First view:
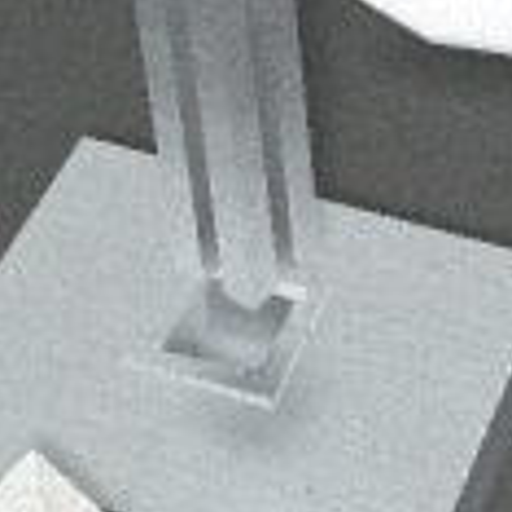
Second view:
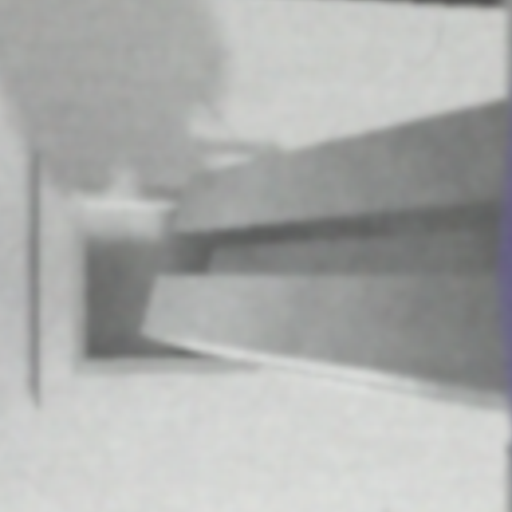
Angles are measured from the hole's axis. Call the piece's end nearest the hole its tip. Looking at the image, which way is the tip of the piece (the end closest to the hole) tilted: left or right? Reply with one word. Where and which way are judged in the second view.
right
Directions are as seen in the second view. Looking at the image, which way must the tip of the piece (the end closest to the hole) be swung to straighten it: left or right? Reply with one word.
left
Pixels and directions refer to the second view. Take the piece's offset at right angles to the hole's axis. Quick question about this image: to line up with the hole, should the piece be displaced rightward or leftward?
It should be displaced leftward.
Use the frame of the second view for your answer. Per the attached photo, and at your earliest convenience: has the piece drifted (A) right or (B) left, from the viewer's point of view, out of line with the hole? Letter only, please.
A
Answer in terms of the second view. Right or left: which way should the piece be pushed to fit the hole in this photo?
It should be pushed to the left.
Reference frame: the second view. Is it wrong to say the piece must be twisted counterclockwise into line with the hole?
No
